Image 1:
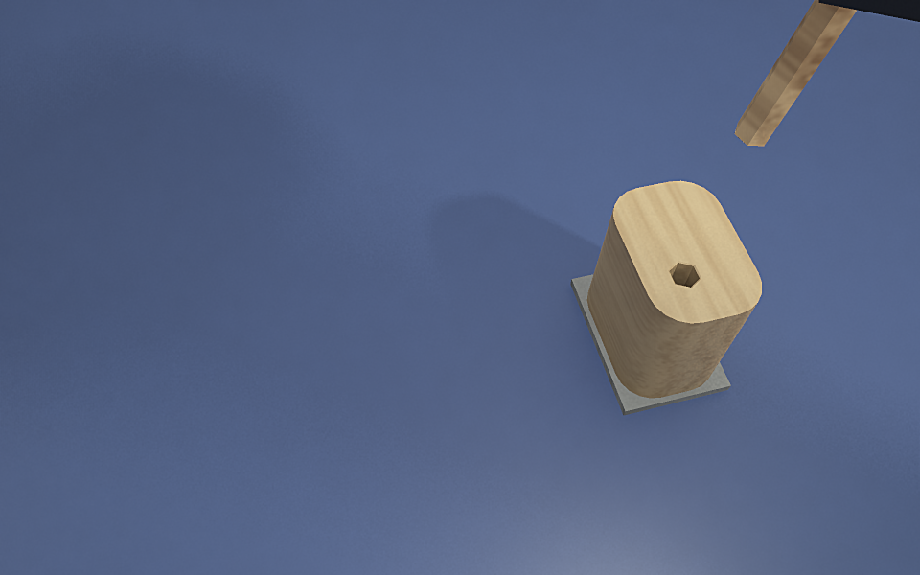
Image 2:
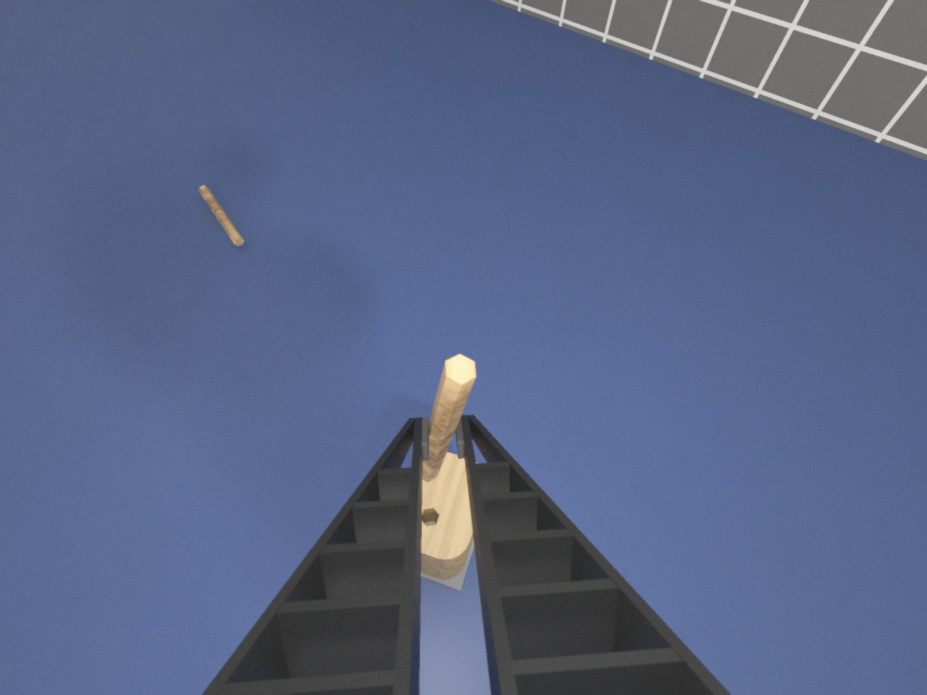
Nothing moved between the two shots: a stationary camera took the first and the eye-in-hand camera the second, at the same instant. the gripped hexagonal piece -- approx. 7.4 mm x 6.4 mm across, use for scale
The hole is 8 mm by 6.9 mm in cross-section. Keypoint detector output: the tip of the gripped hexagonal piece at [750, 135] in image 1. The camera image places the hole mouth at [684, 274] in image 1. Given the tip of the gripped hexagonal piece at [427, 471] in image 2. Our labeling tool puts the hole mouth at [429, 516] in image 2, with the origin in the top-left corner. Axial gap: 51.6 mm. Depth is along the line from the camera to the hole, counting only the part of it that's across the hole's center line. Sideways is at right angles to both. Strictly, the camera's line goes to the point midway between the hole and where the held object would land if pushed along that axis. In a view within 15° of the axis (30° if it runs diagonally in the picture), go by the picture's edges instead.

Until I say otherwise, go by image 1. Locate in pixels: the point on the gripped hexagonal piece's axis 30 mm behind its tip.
[828, 15]

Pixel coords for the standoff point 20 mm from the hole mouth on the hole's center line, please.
[706, 227]

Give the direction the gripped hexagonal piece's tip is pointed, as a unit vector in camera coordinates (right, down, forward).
[-0.16, 0.55, 0.82]

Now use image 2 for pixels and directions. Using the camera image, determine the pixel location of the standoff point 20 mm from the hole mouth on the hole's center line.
[429, 501]

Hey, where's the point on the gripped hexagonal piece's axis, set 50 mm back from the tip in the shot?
[446, 412]

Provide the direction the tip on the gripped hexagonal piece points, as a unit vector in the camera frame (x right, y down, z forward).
[-0.16, 0.51, 0.85]

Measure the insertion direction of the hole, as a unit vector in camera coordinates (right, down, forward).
[-0.04, 0.57, 0.82]

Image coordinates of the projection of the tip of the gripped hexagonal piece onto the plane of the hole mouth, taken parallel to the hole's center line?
[430, 516]

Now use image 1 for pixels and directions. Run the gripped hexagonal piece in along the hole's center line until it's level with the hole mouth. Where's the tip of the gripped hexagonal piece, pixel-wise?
[684, 273]

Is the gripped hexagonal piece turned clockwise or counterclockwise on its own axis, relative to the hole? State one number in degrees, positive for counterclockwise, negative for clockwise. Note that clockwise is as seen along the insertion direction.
+22

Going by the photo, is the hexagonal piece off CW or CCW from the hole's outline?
It's off 22° CCW.

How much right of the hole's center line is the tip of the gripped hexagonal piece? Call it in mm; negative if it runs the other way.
-0.1

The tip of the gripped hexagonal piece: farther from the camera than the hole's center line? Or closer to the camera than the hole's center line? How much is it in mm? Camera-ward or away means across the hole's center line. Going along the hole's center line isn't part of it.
farther, 0.1 mm

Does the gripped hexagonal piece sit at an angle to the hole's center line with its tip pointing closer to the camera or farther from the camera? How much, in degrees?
closer, 5°

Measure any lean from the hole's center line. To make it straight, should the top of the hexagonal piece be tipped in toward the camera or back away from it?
It should be tipped 5 degrees in toward the camera.

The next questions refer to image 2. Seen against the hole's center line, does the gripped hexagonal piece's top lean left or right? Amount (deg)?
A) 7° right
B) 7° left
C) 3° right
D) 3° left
A

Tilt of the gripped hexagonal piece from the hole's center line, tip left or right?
left
